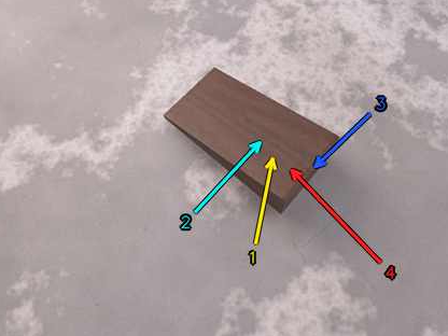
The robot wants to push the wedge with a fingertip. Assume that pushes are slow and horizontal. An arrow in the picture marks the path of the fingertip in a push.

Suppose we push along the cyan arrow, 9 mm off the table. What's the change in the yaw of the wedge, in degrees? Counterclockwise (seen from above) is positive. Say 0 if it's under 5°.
0
